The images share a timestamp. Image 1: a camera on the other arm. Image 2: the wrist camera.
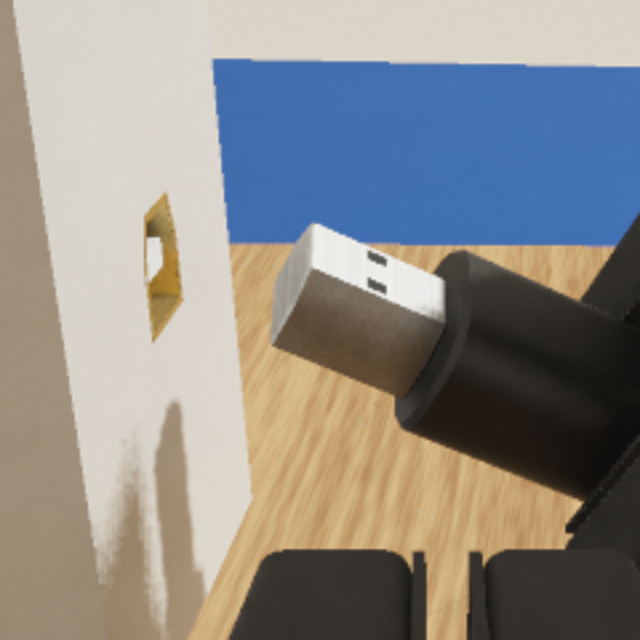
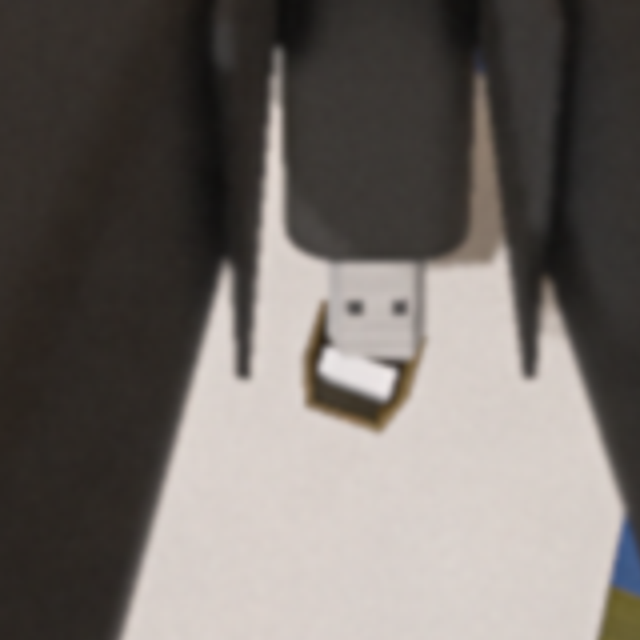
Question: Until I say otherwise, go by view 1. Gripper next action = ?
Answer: Tilt the held USB-B plug's rear end 22 degrees toward the top of the picture and 25 degrees nearer to the camera, pivoting on its tip. Turn it 16 degrees clockwise, as seen from its rear end. Move the held USB-B plug 1.1 mm toward the top of the picture. Then push it straight in.
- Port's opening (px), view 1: (161, 263)
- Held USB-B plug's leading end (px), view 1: (290, 278)
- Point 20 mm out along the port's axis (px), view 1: (415, 265)
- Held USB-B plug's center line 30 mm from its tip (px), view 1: (614, 416)
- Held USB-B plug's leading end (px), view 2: (376, 327)
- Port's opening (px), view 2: (358, 368)
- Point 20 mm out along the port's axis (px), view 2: (387, 309)
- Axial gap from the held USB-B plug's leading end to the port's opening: 10.1 mm
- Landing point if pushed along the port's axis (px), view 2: (362, 356)
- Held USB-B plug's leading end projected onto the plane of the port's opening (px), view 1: (163, 277)
